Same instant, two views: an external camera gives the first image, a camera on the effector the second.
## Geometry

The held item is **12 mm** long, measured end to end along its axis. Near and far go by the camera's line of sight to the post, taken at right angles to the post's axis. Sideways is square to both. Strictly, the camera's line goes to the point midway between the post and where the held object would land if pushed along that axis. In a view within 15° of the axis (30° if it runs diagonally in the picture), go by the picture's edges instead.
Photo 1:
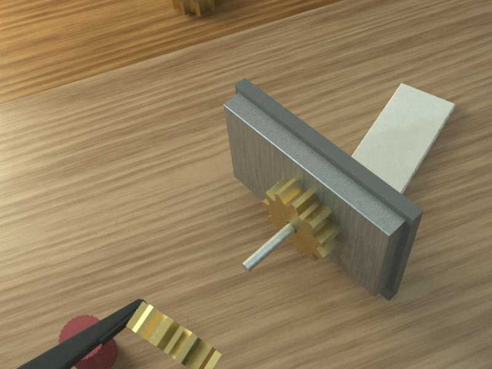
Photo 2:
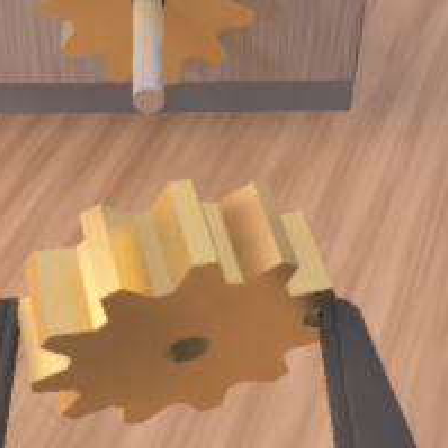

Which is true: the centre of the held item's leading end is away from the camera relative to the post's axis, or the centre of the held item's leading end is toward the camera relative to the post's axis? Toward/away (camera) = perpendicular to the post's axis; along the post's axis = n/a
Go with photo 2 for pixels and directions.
Toward
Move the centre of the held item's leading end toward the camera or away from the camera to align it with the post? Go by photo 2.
Away
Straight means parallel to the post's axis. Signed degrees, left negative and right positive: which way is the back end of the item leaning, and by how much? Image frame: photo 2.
+13.1°
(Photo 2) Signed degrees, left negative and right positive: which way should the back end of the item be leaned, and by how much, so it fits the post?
-13.1°
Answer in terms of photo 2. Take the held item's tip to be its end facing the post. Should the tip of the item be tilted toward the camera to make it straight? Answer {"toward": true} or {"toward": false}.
{"toward": false}
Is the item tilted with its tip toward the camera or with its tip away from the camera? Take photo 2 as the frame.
It's tilted 10.2° with its tip toward the camera.
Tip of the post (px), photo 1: x=245, y=268
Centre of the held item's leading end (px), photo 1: x=182, y=328
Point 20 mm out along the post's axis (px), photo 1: x=211, y=297
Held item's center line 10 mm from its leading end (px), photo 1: x=168, y=348
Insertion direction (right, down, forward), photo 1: [0.73, -0.59, 0.34]
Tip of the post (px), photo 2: x=148, y=100
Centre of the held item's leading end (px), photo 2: x=164, y=271
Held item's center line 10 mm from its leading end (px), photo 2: x=183, y=336
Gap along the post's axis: 38 mm
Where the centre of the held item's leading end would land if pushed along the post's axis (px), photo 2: x=162, y=94
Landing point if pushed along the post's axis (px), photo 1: x=248, y=270
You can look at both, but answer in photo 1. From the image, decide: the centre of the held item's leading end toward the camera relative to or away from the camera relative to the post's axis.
Toward
